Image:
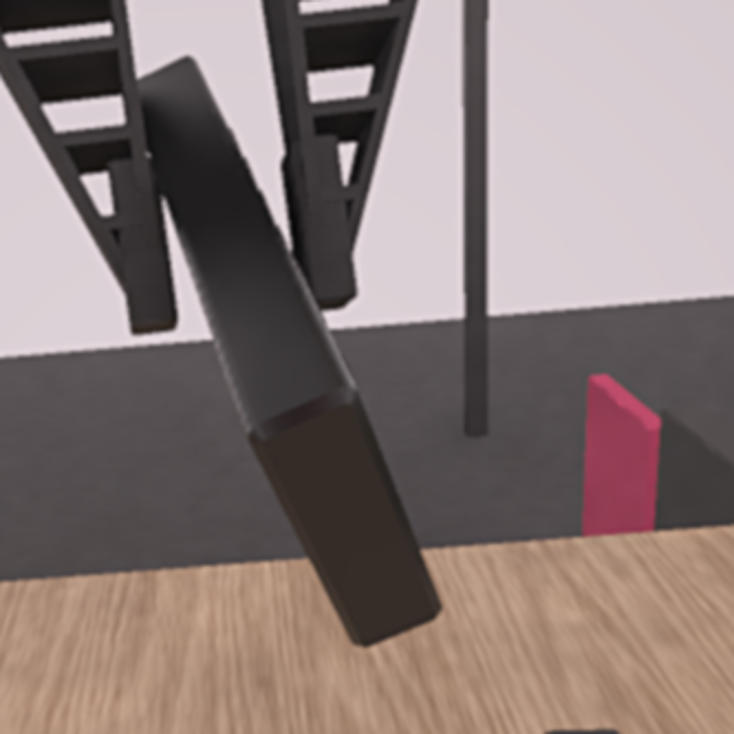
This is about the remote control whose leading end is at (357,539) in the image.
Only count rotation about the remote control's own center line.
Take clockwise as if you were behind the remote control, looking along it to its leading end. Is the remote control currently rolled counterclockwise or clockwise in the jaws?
Clockwise

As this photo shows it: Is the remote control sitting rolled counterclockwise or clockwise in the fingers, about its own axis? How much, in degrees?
18° counterclockwise

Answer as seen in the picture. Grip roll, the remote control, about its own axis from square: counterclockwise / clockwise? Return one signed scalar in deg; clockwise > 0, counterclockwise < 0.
-18

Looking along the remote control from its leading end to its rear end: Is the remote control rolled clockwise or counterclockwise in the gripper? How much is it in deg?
18° counterclockwise
